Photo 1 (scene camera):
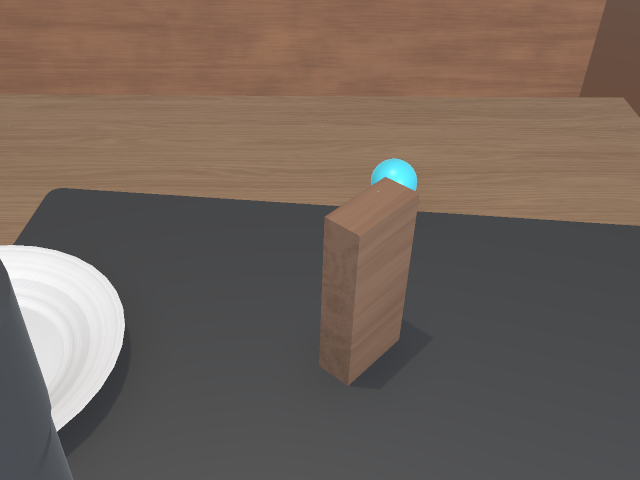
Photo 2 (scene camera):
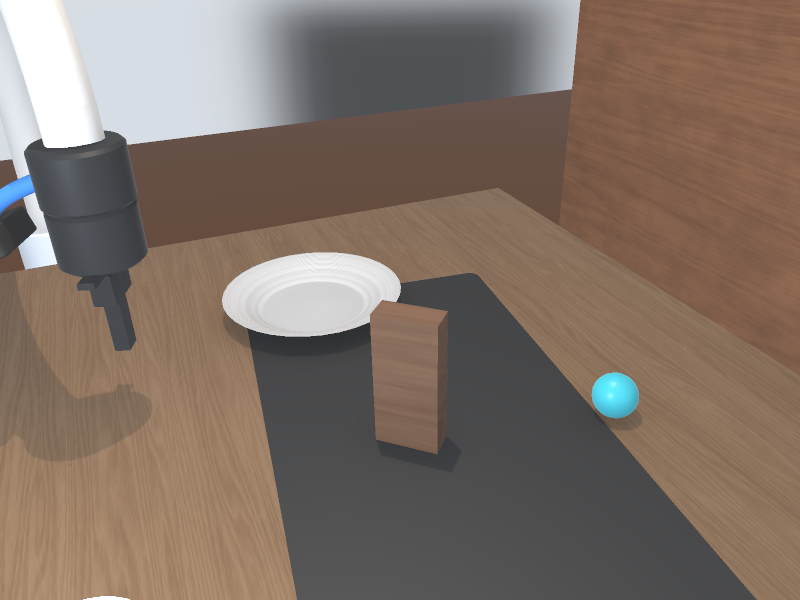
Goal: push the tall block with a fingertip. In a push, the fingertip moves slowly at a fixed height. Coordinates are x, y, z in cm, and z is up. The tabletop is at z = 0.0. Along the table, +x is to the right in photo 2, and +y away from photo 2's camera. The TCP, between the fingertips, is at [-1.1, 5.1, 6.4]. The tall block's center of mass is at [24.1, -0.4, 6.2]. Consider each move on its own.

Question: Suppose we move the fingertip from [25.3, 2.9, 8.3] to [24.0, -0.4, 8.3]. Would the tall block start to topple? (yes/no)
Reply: yes

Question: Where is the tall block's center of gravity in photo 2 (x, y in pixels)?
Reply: [410, 378]

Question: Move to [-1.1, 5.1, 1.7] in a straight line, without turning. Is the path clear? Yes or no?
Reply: Yes
